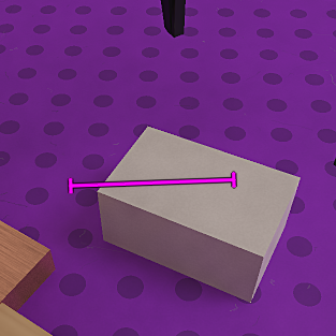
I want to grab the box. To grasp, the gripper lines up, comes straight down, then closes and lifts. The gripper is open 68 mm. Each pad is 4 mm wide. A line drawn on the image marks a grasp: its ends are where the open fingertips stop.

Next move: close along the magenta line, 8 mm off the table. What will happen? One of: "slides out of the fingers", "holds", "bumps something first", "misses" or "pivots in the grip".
slides out of the fingers
